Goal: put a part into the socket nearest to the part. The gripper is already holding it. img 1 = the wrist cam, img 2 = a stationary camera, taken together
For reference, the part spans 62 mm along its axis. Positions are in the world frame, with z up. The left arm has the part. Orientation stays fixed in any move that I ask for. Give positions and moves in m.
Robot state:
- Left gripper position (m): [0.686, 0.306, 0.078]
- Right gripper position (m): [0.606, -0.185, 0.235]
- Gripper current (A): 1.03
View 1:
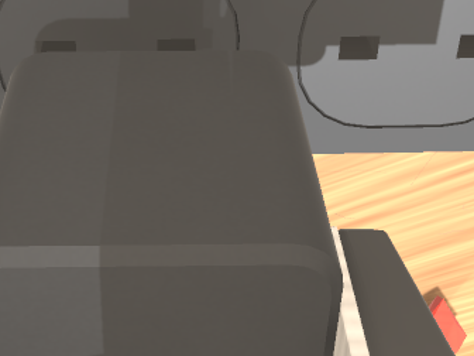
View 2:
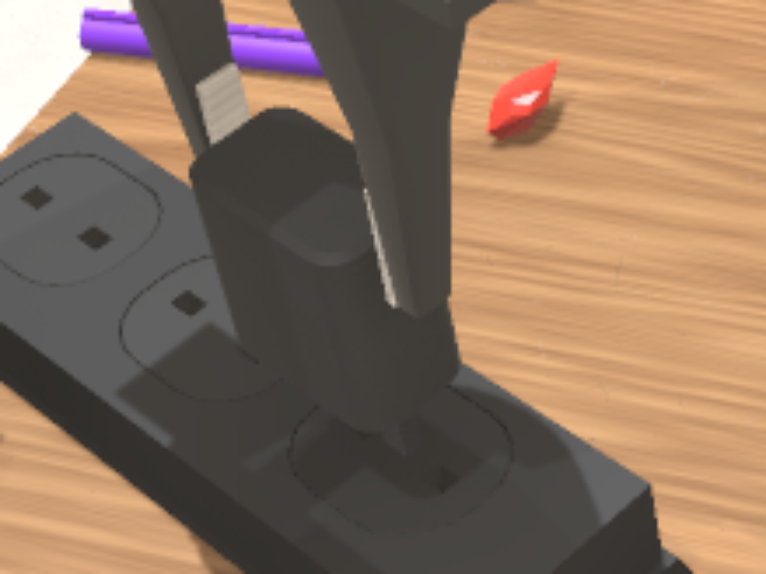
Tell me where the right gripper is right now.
[0.606, -0.185, 0.235]
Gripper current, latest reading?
1.03 A
